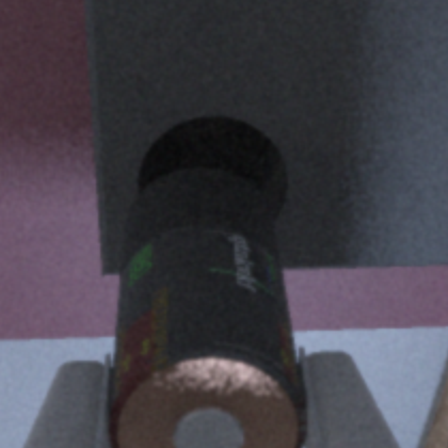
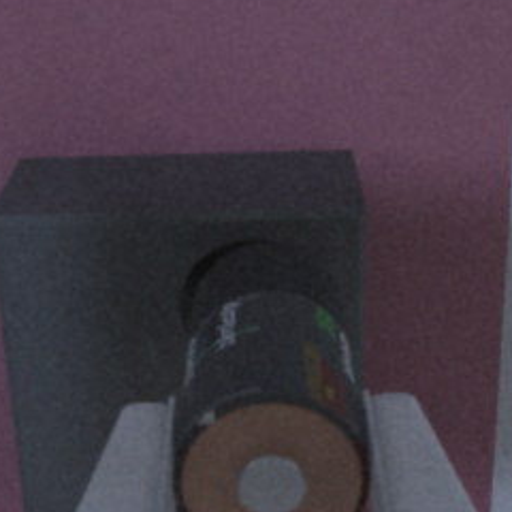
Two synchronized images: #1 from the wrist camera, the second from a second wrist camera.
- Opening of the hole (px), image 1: [212, 185]
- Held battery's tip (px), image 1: [199, 234]
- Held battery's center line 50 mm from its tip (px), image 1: [208, 432]
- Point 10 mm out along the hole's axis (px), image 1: [214, 211]
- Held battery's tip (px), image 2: [267, 311]
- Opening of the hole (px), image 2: [252, 306]
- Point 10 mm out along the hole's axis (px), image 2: [252, 333]
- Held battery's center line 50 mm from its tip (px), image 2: [271, 482]
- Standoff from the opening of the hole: 10.1 mm
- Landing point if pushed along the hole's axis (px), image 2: [266, 285]
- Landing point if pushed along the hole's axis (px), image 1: [198, 207]
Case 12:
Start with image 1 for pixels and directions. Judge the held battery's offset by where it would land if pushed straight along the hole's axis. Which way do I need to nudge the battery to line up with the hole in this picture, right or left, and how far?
Right, 2.8 mm
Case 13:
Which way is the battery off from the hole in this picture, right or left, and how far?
Left, 2.8 mm
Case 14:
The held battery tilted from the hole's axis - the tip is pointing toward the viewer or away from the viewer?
Toward
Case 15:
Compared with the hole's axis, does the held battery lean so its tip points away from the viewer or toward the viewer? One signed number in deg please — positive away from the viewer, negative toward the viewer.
-2
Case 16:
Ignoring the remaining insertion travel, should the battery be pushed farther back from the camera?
No.
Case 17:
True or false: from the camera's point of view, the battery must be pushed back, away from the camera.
False
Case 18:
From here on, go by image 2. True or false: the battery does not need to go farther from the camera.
False
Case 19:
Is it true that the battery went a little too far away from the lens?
No
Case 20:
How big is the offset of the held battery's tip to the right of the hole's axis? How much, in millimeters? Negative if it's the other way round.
+2.6
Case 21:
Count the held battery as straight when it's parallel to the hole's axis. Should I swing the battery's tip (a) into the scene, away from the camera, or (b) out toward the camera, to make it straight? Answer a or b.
b
